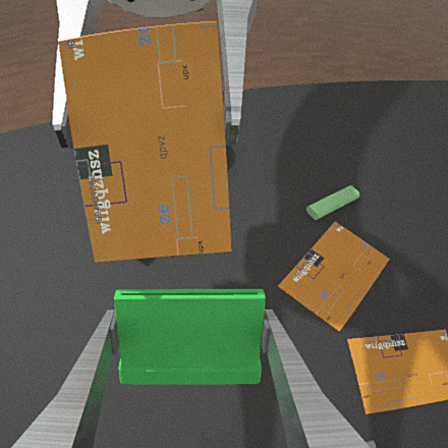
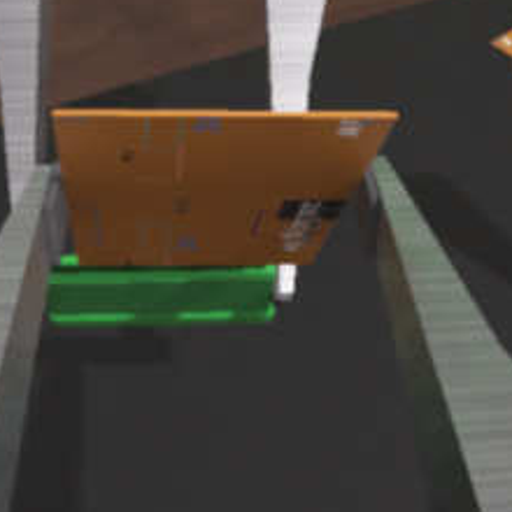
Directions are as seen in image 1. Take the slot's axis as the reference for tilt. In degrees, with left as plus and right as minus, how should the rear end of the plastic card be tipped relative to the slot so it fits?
-5°
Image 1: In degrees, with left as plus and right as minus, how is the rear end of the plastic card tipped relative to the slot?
+5°
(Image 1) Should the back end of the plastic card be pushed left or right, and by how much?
Right, 5°
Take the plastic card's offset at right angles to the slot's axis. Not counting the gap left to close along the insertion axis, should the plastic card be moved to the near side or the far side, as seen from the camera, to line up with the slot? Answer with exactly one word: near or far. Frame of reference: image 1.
near
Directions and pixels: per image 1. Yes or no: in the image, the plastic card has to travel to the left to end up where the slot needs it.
No
